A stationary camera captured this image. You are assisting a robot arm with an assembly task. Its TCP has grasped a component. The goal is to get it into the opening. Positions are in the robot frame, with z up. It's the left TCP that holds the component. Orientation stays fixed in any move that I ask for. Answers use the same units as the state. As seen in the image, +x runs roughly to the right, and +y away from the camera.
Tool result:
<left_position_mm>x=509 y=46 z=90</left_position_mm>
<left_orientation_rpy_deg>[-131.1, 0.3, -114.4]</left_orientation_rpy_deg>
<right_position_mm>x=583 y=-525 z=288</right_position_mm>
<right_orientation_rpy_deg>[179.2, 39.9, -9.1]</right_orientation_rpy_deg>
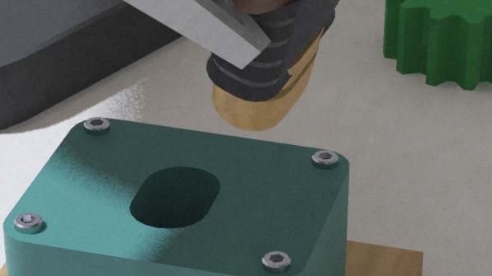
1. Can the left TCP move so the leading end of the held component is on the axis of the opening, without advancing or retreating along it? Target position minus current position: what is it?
x=-17 y=6 z=0
